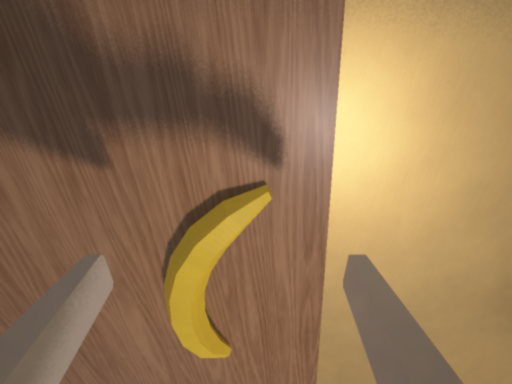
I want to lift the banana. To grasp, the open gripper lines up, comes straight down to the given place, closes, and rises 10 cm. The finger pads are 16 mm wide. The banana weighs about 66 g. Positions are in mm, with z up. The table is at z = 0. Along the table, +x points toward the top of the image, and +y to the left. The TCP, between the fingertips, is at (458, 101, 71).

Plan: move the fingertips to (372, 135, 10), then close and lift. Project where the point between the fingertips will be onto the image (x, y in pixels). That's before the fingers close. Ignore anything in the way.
(193, 293)

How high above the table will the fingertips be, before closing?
10 mm

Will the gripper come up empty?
No

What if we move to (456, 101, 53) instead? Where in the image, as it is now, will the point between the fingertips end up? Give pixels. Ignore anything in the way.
(231, 240)

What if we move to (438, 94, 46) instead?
(250, 260)
